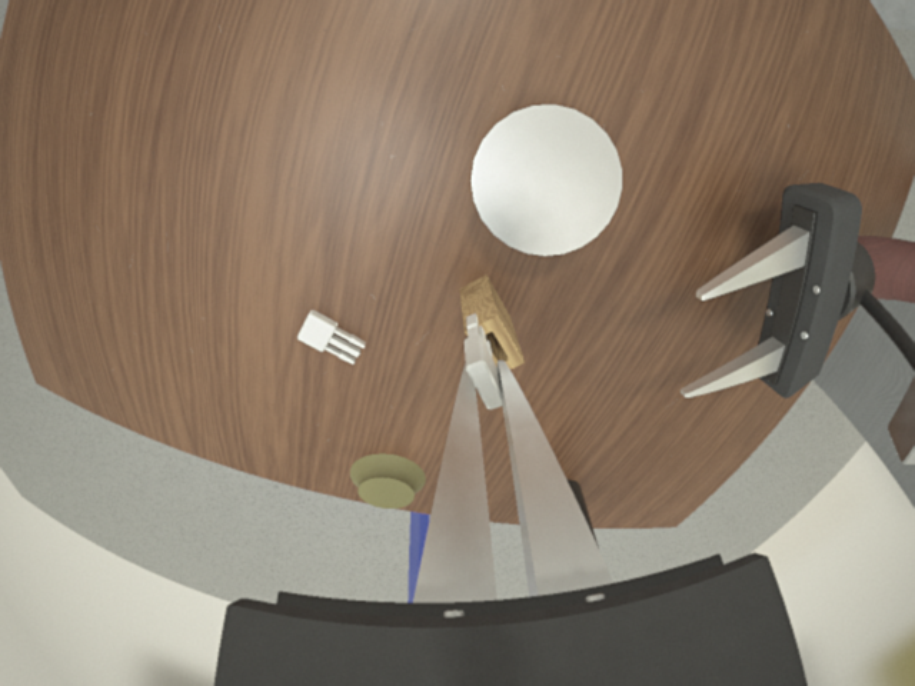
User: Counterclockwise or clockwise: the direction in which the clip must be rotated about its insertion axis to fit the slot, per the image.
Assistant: counterclockwise

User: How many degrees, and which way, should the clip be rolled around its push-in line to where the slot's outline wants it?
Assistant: 5° counterclockwise.

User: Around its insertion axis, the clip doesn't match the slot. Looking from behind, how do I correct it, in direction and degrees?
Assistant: Counter-clockwise by 5°

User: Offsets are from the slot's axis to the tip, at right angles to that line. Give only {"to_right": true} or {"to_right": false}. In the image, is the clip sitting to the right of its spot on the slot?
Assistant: {"to_right": false}

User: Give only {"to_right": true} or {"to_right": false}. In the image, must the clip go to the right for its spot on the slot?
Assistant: {"to_right": true}

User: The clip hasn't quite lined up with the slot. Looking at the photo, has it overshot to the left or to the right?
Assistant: It has overshot to the left.

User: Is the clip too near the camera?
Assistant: Yes

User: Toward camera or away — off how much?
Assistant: 21.7 mm toward the camera.

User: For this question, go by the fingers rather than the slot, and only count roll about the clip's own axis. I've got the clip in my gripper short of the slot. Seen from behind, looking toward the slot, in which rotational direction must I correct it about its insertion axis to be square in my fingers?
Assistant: Clockwise

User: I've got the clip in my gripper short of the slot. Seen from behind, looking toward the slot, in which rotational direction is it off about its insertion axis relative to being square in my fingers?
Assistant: Counter-clockwise
